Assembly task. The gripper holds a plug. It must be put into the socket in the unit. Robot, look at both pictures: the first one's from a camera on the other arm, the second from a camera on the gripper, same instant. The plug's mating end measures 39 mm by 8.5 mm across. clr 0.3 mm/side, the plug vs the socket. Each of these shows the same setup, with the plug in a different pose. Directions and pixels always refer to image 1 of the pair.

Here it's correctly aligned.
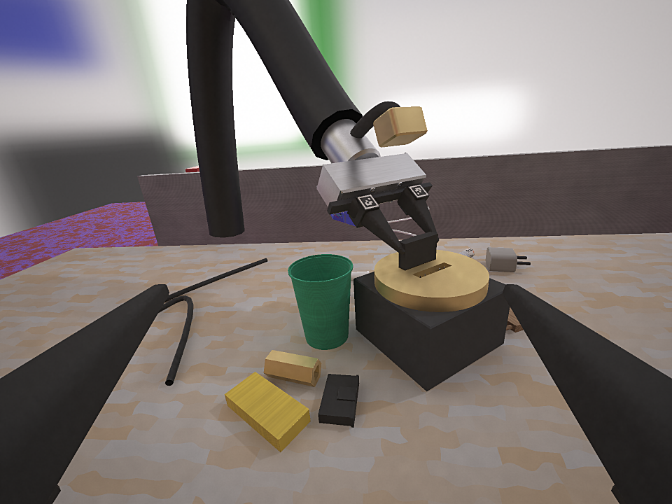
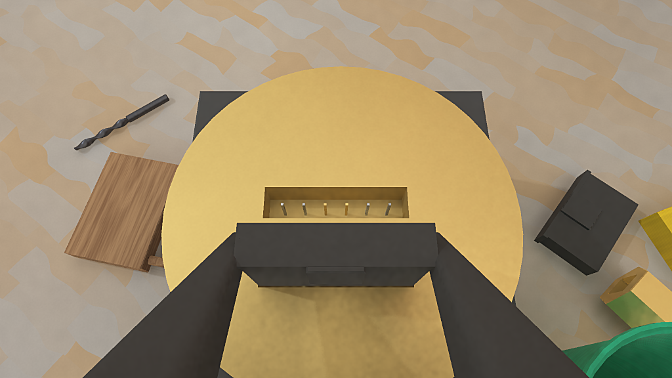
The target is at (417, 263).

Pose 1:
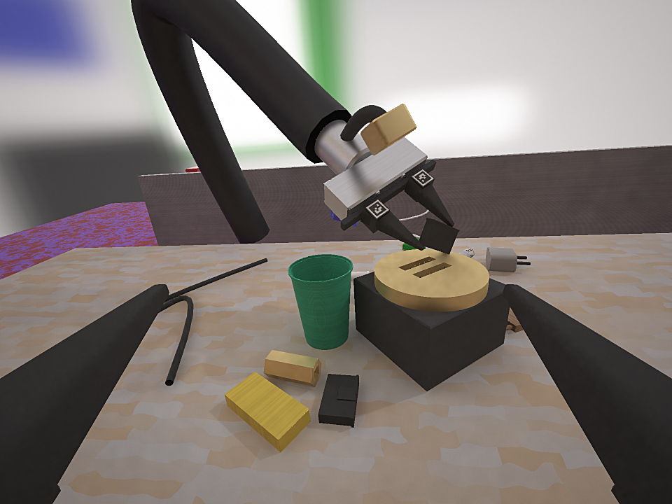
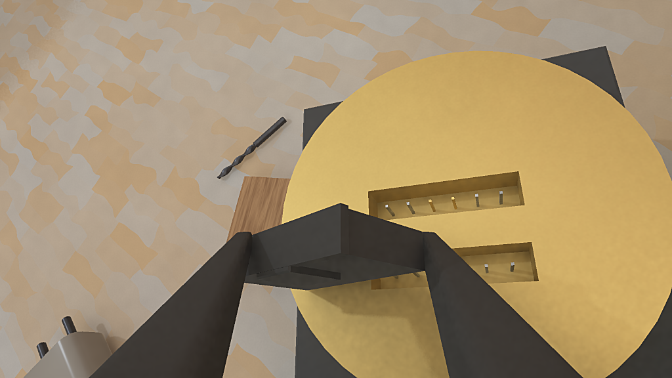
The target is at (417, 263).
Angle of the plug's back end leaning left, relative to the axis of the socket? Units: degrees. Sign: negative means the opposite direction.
-17.8
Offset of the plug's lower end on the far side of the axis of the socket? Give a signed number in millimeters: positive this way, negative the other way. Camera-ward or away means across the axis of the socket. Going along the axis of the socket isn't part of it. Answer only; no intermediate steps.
15
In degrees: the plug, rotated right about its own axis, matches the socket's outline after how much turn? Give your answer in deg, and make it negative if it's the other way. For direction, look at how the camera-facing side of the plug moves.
0.0
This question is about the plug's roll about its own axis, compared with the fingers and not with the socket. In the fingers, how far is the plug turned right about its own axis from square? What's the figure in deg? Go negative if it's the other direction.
0.2

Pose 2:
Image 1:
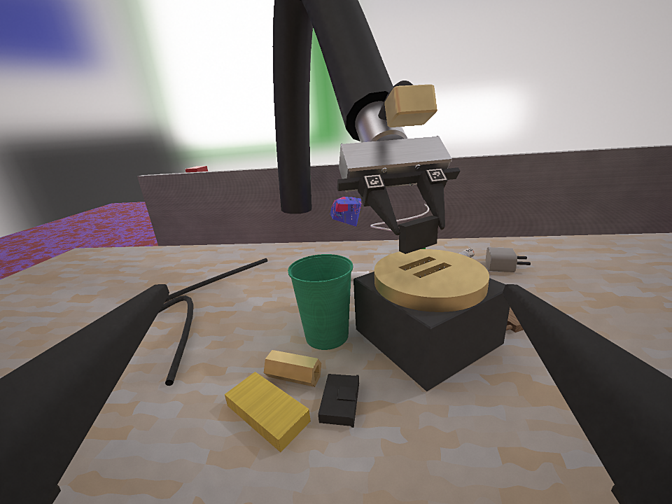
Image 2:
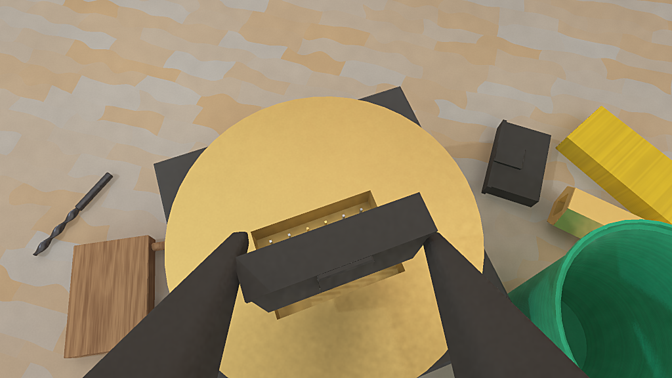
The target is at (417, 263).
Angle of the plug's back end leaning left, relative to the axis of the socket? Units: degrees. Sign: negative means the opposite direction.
-0.1
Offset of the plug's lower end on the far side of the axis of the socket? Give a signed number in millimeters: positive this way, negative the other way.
0
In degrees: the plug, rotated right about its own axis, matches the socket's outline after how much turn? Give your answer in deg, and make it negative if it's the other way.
0.0
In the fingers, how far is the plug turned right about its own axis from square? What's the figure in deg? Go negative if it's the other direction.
20.3

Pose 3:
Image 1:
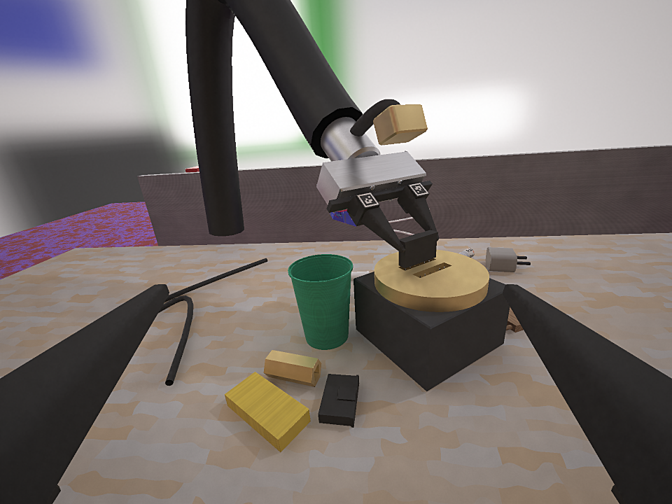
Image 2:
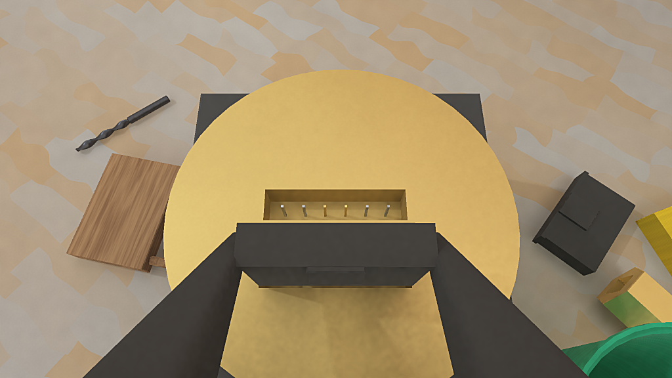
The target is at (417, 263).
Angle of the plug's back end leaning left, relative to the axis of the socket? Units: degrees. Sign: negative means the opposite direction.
0.1
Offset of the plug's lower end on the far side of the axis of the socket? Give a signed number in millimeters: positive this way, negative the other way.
0
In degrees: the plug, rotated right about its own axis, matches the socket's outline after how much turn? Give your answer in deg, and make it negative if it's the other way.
0.0
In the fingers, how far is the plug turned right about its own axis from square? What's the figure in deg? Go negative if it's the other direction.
0.0

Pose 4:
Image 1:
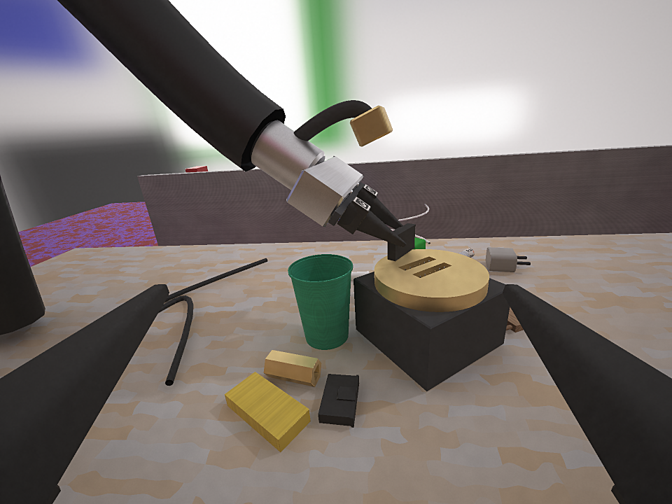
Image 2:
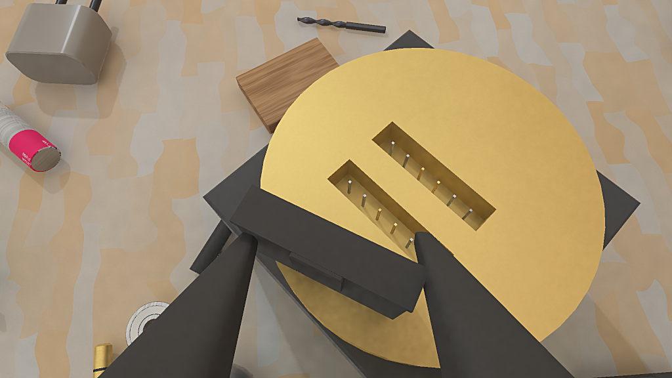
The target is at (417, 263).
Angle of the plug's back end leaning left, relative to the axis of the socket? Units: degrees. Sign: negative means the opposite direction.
0.0
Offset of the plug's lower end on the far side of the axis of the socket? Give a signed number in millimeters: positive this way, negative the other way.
16
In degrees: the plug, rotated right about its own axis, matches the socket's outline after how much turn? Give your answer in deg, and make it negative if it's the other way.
-19.4
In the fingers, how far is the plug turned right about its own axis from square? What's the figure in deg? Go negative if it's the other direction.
-26.4

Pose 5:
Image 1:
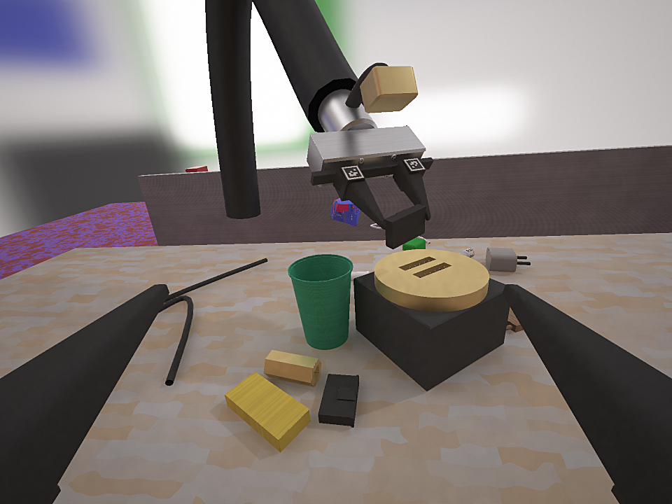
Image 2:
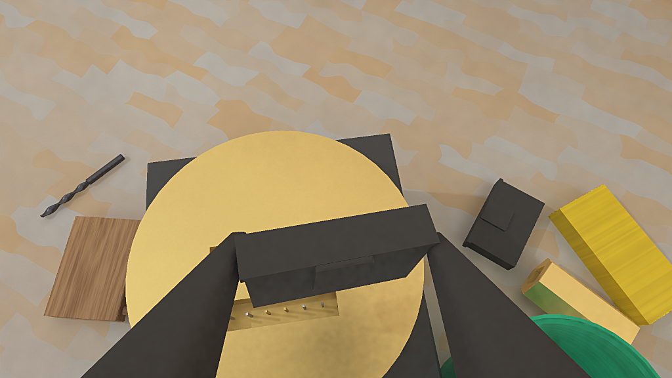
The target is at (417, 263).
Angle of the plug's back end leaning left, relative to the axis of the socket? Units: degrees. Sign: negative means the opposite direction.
0.8
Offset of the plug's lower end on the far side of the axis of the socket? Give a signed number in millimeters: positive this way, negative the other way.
-15
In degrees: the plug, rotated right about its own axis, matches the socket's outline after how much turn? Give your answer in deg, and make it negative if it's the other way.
-4.6
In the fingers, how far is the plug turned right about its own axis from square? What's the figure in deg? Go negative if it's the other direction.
12.8
